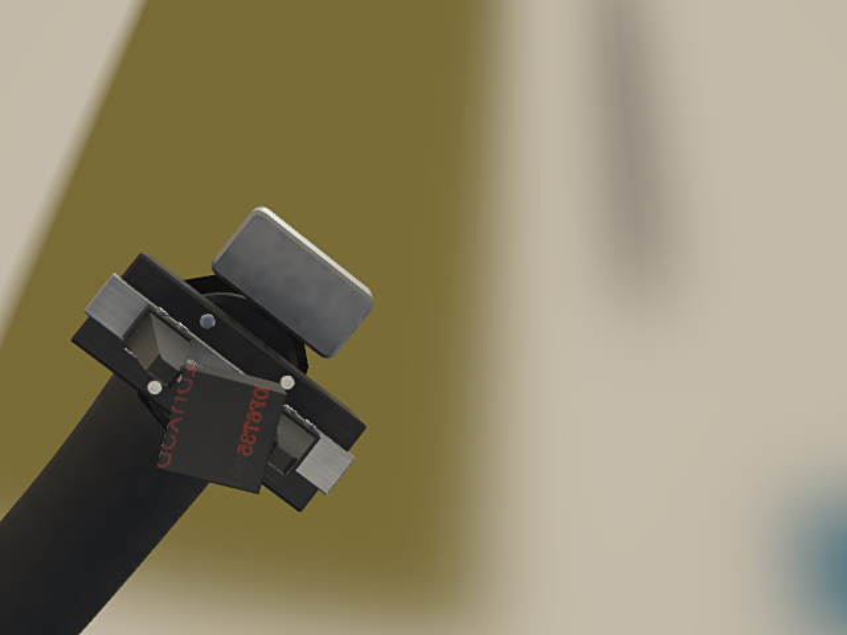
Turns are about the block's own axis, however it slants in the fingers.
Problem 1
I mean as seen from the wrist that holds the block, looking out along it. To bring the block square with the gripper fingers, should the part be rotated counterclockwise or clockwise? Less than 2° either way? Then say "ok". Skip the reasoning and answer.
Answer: counterclockwise
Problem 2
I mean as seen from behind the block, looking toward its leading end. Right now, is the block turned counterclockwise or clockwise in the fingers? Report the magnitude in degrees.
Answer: 22.6° clockwise
